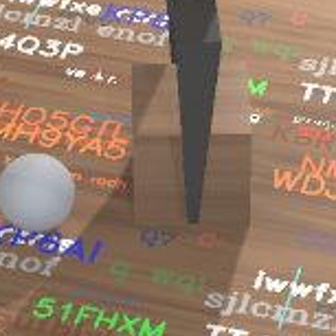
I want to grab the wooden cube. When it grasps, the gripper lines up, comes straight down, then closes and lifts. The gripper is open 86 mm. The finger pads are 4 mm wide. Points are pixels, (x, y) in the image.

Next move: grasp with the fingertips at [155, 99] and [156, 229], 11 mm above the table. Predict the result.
It's held firmly, and lifts cleanly.
